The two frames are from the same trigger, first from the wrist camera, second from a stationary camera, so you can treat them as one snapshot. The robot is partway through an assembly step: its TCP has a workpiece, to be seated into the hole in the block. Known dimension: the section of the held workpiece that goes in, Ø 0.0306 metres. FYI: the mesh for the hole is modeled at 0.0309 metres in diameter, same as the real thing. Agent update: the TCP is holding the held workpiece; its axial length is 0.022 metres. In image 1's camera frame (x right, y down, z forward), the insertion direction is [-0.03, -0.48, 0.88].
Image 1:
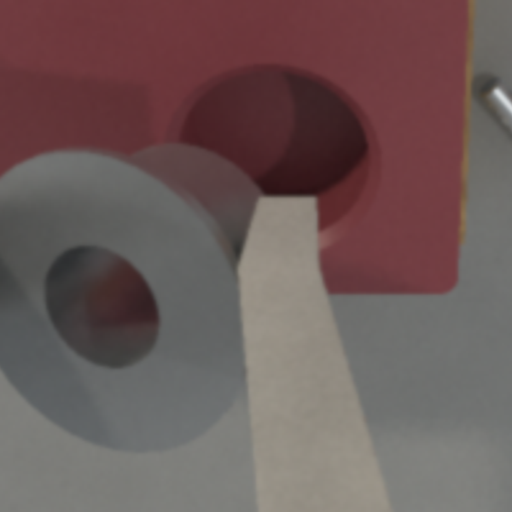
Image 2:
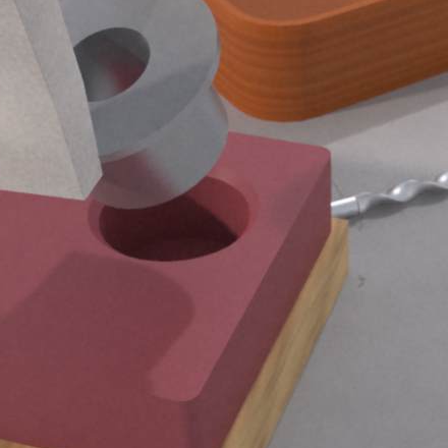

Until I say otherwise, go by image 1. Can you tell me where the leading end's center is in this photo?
(190, 246)
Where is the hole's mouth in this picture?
(272, 164)
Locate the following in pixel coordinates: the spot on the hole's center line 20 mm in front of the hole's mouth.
(260, 228)
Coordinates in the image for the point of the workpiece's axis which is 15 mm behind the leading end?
(132, 286)
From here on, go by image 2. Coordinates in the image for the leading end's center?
(150, 141)
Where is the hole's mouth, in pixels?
(174, 208)
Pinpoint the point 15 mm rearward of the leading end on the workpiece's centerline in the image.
(120, 90)
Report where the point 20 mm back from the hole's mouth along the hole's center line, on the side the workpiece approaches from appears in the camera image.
(165, 124)
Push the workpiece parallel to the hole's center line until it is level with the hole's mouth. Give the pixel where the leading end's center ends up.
(161, 237)
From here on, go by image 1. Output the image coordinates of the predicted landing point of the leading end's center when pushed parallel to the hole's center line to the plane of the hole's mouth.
(211, 171)
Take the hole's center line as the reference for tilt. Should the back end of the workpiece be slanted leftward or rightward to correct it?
It should be slanted rightward.
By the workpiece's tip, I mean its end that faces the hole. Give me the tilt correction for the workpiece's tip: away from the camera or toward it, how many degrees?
Toward the camera, 3°
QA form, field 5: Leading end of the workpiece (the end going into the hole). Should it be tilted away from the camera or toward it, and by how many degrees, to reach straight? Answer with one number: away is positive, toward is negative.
-3°
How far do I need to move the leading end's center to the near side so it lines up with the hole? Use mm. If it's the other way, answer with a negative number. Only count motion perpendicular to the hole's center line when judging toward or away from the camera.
+3.9
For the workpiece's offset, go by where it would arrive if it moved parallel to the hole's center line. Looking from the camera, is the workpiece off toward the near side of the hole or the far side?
Far side
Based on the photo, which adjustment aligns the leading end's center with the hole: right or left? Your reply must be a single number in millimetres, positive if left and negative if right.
-9.2
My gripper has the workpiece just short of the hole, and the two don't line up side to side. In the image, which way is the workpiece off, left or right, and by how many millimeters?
Left, 9.2 mm
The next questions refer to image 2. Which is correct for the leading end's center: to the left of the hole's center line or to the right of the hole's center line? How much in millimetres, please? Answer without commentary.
Left, 3.1 mm
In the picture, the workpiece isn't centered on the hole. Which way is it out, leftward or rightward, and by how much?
Leftward, 3.1 mm
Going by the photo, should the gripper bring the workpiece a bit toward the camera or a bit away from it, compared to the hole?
A bit away from the camera, 9.5 mm.
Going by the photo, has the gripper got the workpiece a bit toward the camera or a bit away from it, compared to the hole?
A bit toward the camera, 9.5 mm.
